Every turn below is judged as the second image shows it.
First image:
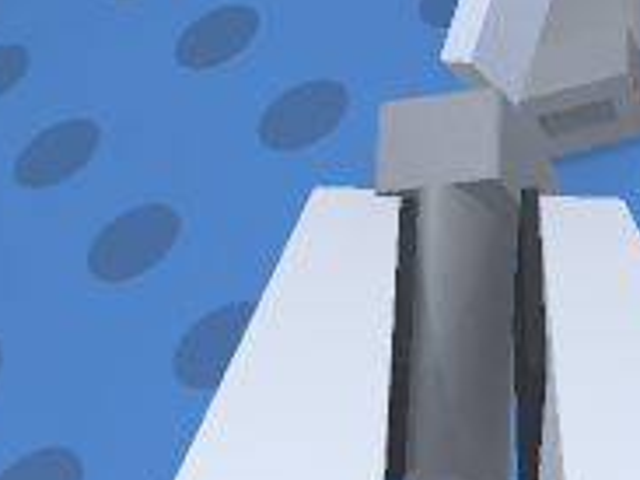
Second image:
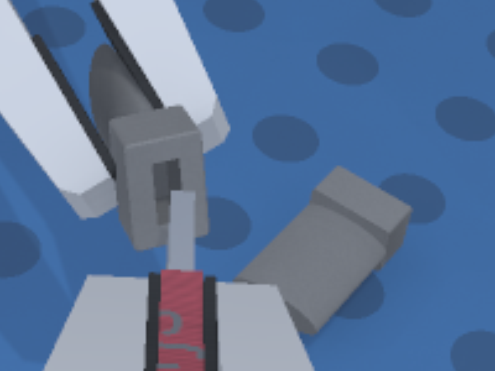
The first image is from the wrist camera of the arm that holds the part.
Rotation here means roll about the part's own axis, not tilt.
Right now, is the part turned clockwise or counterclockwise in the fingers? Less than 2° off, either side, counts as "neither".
Clockwise
